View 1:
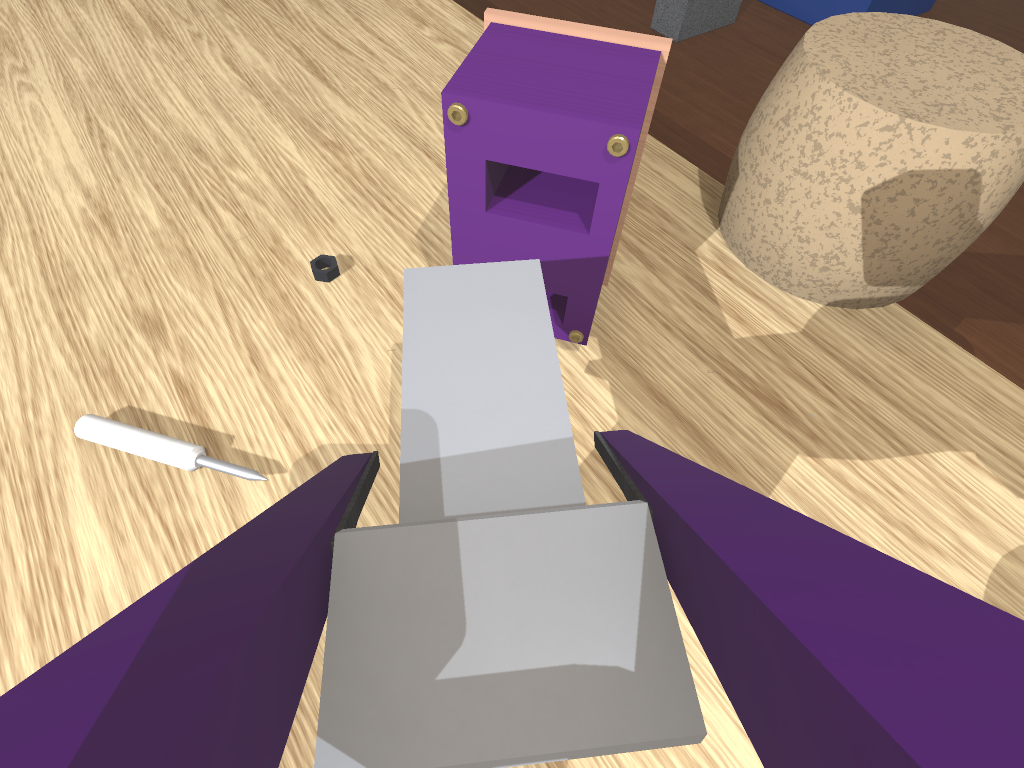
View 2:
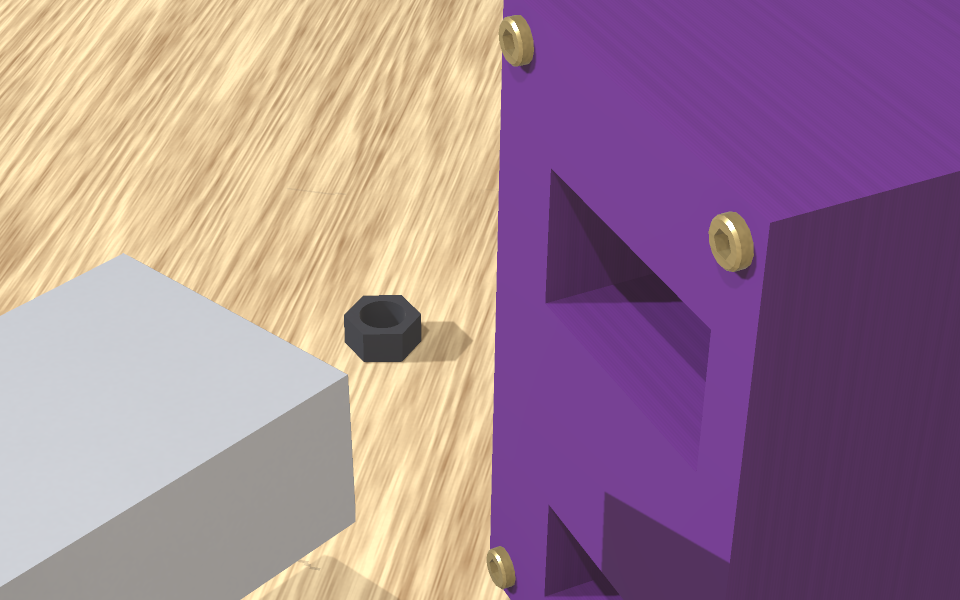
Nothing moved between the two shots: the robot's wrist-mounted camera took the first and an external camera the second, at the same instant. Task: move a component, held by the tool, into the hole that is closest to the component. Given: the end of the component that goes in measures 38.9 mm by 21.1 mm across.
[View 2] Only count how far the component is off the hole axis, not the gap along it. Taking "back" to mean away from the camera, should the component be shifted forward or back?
forward

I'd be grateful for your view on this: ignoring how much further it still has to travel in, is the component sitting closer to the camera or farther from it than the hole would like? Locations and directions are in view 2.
farther

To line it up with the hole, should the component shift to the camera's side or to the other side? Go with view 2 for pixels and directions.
the camera's side

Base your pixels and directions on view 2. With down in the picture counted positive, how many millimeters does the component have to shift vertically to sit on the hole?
4.9 mm

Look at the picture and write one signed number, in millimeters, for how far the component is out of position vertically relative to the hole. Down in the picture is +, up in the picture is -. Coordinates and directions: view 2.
-4.9 mm

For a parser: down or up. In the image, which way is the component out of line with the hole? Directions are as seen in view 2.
up

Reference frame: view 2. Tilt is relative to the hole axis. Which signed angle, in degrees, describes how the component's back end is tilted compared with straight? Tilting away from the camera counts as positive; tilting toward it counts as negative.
-17°

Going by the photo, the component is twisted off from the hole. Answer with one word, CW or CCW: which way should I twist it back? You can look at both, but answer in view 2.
CW

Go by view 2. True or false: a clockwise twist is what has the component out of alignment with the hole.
False

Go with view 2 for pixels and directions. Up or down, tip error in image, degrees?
Up 13°

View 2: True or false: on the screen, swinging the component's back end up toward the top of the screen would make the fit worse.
False

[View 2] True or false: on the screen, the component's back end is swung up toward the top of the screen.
False
